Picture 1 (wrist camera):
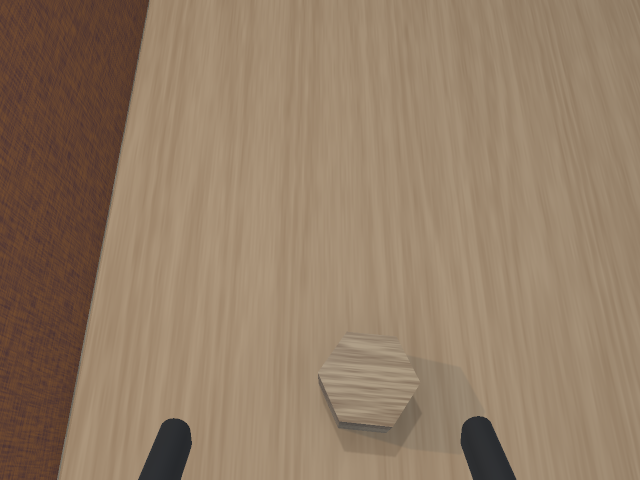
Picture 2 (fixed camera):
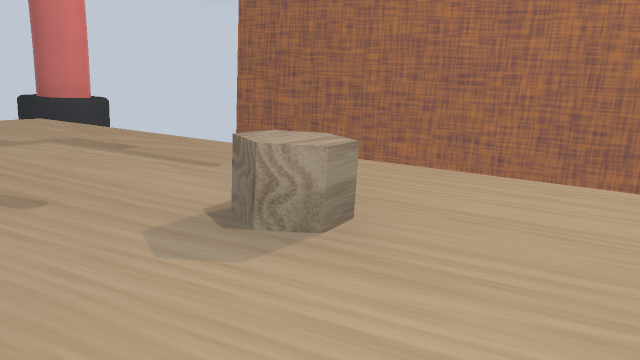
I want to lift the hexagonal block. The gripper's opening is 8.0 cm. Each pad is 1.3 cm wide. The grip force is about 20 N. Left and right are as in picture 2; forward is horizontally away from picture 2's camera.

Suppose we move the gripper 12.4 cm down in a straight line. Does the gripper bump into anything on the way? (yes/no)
yes
